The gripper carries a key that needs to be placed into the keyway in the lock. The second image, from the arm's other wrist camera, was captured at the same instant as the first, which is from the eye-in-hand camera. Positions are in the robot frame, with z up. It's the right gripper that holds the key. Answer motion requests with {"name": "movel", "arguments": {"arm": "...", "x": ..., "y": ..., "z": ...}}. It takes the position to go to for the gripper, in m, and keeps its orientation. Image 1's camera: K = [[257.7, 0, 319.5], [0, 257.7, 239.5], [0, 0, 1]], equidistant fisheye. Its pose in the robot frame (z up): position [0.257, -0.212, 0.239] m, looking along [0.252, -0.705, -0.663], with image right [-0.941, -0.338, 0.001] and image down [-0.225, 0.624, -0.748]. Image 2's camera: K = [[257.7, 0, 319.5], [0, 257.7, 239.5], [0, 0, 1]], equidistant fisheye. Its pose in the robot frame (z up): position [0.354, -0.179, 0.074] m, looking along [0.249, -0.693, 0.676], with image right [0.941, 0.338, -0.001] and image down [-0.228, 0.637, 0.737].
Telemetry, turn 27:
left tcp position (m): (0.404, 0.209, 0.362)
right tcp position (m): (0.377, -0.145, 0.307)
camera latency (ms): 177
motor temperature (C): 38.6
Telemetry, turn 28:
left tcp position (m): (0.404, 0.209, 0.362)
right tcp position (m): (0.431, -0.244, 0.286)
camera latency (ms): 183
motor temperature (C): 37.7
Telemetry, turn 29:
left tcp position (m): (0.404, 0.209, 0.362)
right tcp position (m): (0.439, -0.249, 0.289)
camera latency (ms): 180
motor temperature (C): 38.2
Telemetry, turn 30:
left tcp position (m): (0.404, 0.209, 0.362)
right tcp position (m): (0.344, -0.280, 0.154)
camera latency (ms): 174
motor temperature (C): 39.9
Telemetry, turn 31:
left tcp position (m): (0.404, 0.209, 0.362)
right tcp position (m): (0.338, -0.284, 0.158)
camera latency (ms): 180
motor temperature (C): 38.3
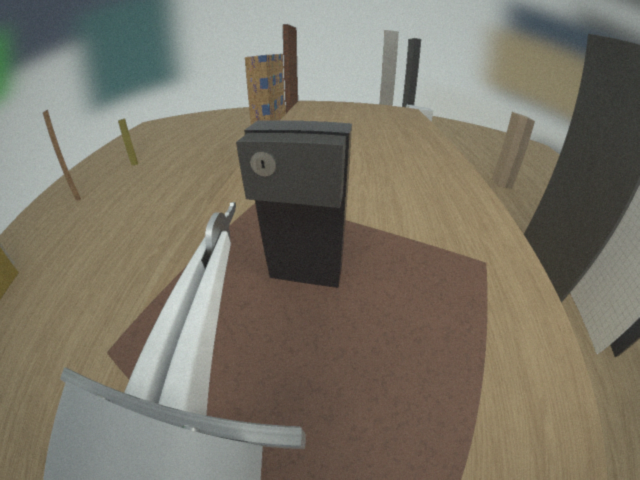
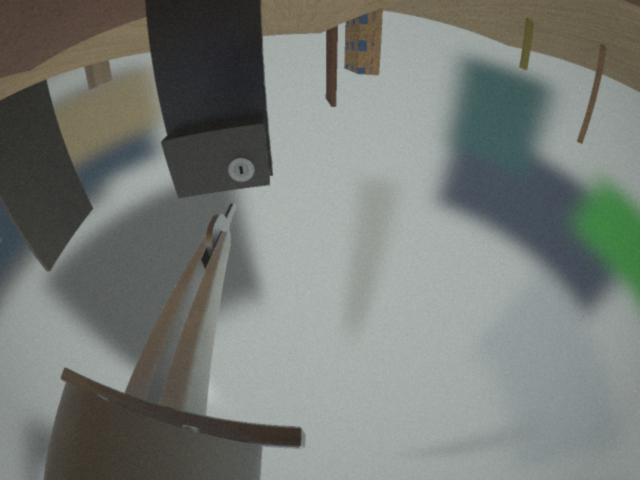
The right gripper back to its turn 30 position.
{"name": "movel", "arguments": {"arm": "right", "x": 0.344, "y": -0.280, "z": 0.154}}

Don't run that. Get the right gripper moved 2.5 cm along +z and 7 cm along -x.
{"name": "movel", "arguments": {"arm": "right", "x": 0.268, "y": -0.284, "z": 0.183}}

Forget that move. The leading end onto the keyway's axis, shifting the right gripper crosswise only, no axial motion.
{"name": "movel", "arguments": {"arm": "right", "x": 0.338, "y": -0.284, "z": 0.160}}
